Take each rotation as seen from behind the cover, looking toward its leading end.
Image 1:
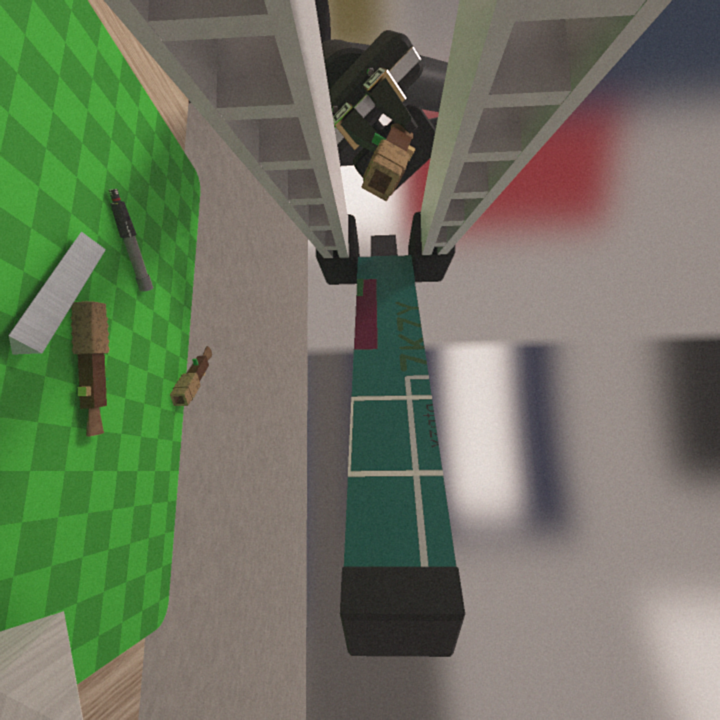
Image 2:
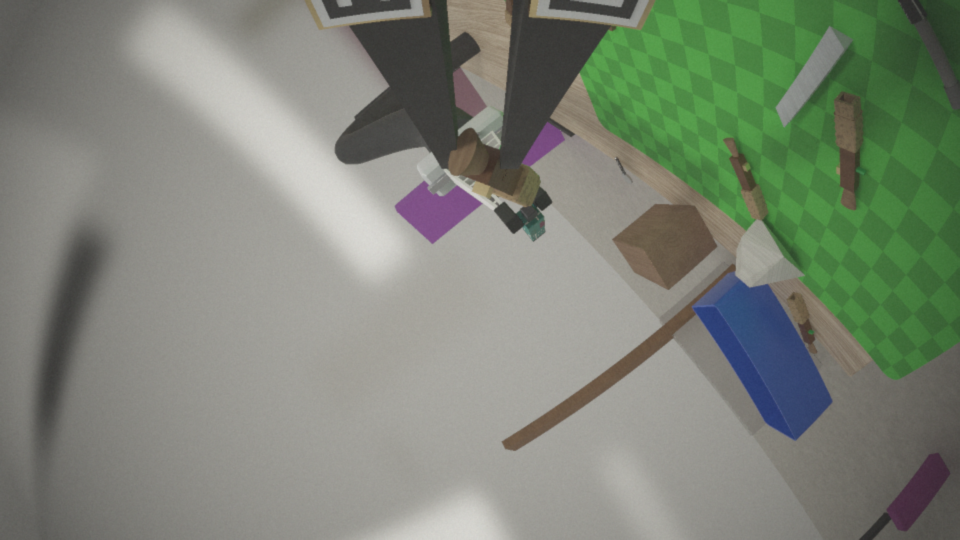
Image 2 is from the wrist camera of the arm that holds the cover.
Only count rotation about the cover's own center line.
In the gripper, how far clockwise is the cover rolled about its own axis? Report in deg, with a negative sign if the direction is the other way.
23
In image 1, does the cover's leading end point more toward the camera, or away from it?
toward
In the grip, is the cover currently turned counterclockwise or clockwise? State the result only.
clockwise
